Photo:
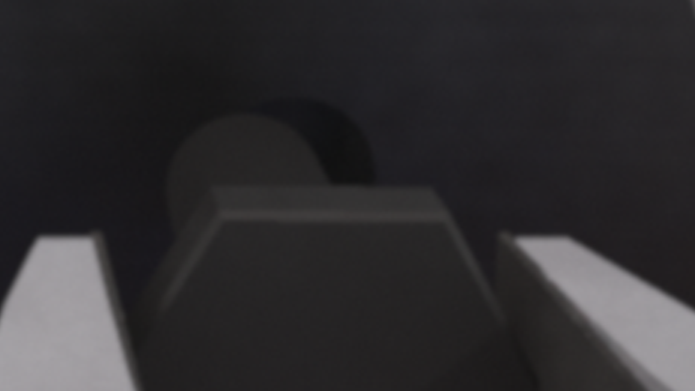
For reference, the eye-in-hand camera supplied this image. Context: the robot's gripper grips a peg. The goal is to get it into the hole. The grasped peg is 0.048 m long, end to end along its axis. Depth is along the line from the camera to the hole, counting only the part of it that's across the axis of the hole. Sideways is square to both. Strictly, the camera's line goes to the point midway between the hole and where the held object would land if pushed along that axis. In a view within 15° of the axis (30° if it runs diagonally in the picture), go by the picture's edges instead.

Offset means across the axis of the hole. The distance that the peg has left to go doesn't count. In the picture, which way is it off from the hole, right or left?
left
